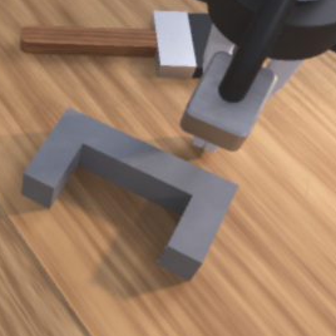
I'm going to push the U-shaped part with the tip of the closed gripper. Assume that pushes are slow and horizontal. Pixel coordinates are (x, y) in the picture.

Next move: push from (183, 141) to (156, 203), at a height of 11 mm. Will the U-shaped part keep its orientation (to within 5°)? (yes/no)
no
